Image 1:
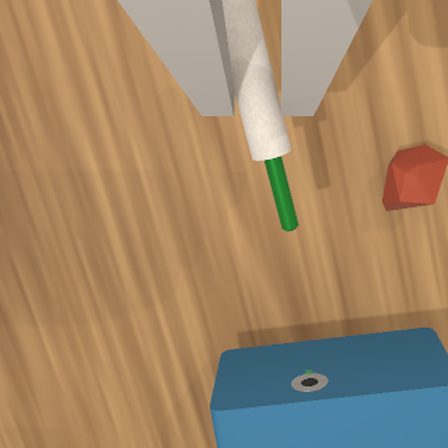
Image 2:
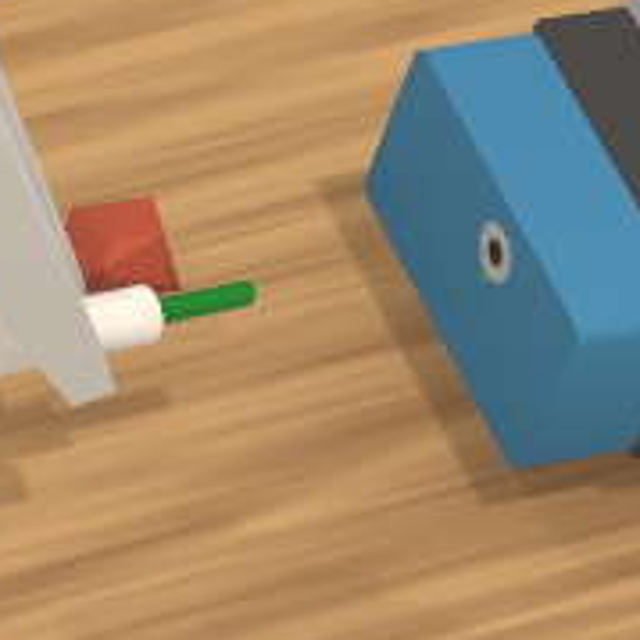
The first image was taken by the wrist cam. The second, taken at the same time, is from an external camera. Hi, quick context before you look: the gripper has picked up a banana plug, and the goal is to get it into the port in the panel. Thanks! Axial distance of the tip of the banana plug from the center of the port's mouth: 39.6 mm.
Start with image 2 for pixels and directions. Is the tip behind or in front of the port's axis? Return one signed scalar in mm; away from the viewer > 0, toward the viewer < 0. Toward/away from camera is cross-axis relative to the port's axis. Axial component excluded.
+0.1
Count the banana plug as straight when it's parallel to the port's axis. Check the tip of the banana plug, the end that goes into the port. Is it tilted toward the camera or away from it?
Away from it
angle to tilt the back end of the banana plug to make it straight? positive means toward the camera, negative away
-8°
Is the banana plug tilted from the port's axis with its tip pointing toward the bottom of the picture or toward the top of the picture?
up
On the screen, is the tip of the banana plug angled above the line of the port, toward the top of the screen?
Yes
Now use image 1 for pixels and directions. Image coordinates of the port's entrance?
(309, 382)
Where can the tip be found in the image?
(290, 228)
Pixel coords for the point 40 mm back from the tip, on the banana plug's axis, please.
(245, 52)
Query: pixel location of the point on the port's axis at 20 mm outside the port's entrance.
(300, 307)
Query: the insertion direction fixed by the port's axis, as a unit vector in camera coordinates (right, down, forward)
[0.12, 0.95, 0.29]
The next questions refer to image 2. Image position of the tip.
(250, 292)
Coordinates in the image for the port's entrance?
(495, 252)
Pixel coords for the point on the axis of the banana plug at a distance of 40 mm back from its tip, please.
(15, 341)
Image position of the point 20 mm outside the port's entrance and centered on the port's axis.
(372, 272)
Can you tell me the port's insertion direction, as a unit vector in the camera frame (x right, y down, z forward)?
[0.97, -0.17, 0.18]
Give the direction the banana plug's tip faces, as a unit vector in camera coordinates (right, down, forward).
[0.93, -0.21, 0.31]
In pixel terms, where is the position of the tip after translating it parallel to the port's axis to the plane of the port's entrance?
(495, 252)
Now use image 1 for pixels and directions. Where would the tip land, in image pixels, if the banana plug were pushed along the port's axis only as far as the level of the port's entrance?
(310, 382)
